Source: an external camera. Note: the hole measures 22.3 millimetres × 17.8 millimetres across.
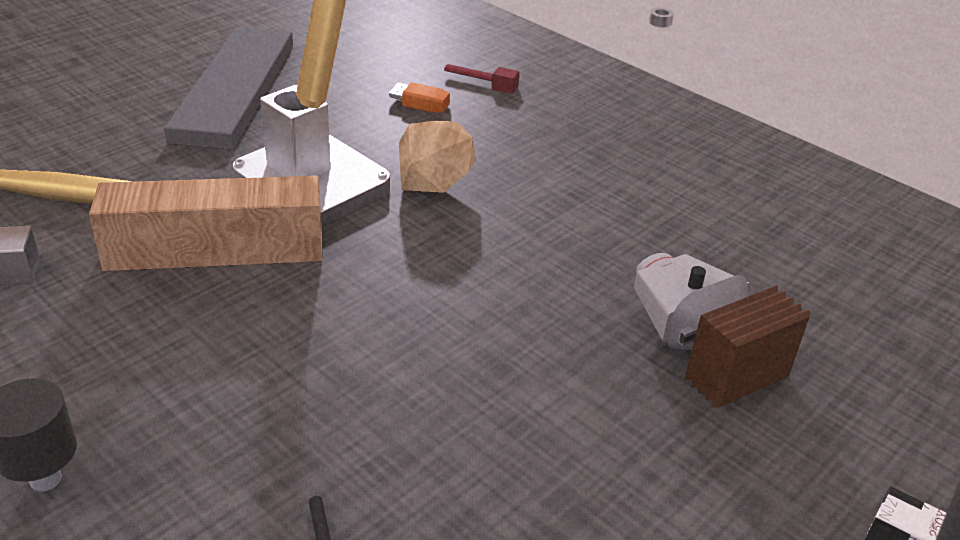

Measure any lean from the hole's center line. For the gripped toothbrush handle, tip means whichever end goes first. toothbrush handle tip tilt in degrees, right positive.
-14

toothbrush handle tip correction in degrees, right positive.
14

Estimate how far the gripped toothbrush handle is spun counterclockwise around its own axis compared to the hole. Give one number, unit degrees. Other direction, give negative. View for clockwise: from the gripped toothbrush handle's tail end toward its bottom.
9

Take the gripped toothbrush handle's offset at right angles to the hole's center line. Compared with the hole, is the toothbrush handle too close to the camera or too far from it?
Too close

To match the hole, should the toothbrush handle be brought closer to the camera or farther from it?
Farther

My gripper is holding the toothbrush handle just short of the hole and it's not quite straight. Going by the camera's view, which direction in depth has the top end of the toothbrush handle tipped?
Away from the camera

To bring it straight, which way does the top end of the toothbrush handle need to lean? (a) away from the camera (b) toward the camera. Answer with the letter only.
b
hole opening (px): (293, 100)
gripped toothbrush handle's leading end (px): (309, 105)
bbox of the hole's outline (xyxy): [273, 91, 313, 110]
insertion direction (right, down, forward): [-0.05, 0.79, 0.62]
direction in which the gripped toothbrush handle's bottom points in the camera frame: [-0.25, 0.90, 0.37]
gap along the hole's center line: 3.2 mm
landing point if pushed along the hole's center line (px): (309, 111)
